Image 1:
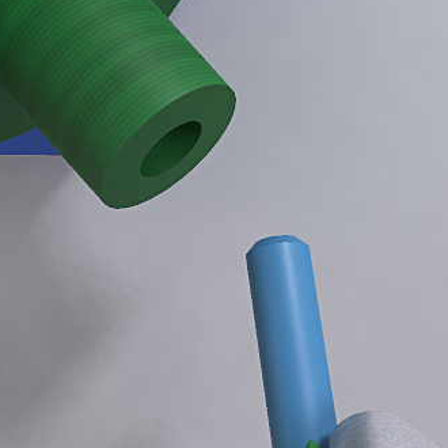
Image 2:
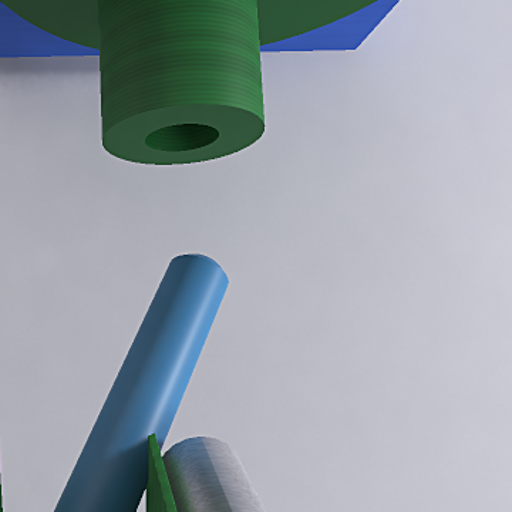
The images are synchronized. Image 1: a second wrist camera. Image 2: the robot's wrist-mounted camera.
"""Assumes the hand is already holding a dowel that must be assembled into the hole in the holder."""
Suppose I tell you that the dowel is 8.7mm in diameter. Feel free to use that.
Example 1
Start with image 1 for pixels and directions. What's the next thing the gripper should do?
Tilt the dowel's tail end 33° right and 10° away from the camera, pivoting on its tip. Move the dowel 2.3 mm left. Then guide it straight in.
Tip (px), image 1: (276, 241)
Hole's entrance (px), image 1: (171, 150)
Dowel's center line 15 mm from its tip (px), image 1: (292, 350)
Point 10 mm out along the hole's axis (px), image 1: (220, 204)
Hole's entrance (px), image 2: (181, 138)
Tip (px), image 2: (201, 266)
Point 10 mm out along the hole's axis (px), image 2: (184, 205)
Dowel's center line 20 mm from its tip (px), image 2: (149, 387)
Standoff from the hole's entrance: 19.0 mm
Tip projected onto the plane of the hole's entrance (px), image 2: (195, 139)
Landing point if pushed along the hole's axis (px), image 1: (183, 138)
